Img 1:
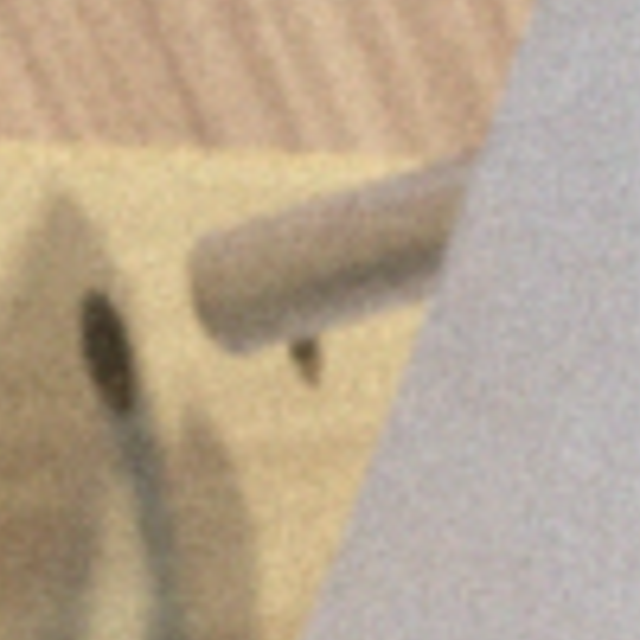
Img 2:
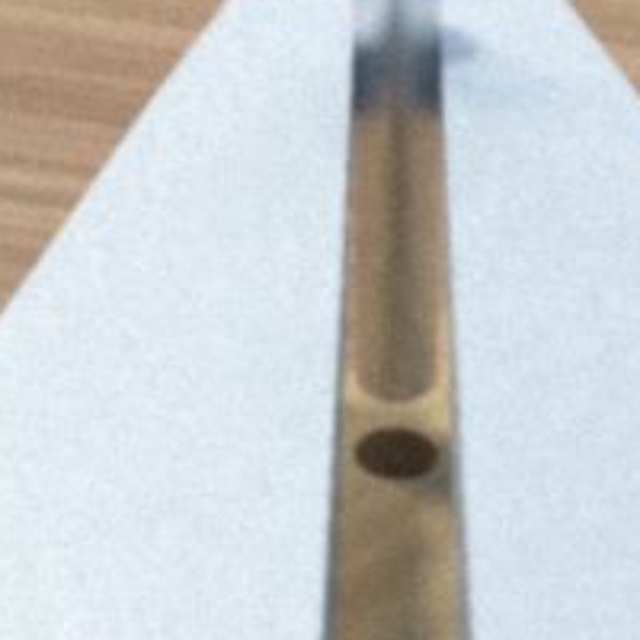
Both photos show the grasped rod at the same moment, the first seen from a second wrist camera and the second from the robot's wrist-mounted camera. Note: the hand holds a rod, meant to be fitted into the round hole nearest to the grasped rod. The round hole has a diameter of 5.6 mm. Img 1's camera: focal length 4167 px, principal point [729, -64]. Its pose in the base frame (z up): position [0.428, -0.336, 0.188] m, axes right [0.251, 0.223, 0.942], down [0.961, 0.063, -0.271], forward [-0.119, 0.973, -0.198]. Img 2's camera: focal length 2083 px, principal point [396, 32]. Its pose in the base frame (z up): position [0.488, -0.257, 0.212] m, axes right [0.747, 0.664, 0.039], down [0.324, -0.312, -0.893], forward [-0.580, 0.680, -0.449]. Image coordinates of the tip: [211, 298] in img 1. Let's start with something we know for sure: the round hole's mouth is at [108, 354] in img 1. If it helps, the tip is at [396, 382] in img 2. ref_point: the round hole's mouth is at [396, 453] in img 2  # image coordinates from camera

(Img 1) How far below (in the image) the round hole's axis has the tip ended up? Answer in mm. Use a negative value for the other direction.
-1
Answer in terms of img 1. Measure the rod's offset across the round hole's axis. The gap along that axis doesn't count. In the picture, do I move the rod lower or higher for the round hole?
Move it lower in the picture.
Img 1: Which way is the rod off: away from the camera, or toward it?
away
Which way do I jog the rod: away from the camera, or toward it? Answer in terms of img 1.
toward
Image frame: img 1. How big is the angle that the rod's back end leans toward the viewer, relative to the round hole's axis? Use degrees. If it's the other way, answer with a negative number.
1
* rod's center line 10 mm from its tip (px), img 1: [431, 230]
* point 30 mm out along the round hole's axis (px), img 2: [416, 48]
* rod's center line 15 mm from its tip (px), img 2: [396, 185]
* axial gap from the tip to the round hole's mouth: 5 mm
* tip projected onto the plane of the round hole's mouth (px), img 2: [394, 438]
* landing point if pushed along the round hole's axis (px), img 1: [111, 326]
